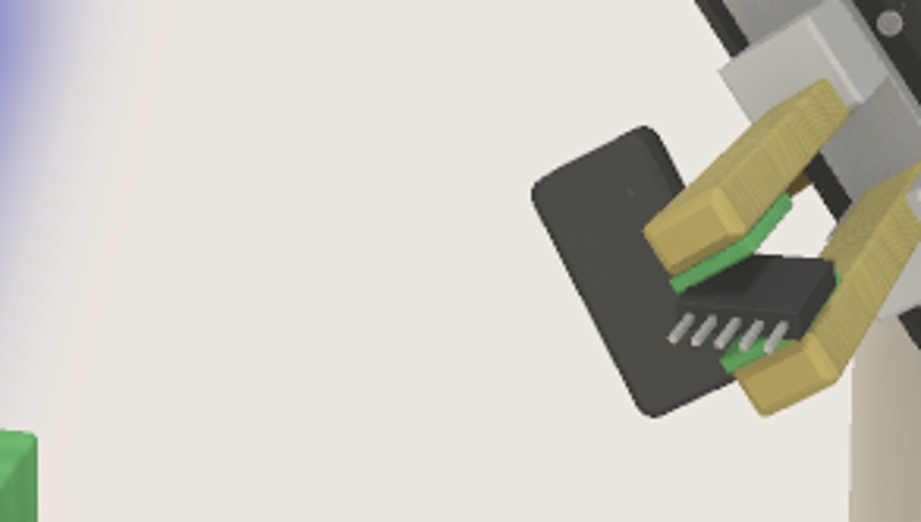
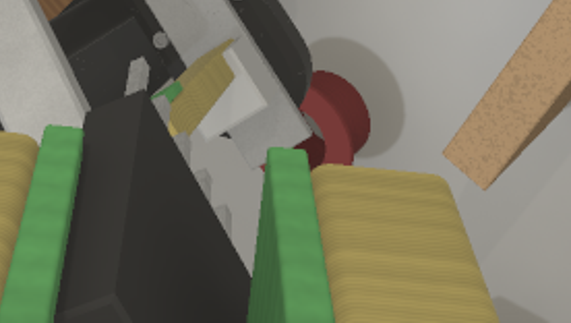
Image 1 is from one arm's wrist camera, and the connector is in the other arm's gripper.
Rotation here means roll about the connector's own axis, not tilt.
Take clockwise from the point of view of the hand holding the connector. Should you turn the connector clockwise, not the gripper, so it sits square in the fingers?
Yes

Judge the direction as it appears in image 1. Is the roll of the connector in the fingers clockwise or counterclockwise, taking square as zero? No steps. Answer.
Clockwise

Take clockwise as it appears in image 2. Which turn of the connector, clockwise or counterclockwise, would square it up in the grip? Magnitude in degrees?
31° clockwise

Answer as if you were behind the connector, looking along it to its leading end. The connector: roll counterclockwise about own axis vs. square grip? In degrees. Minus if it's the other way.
31
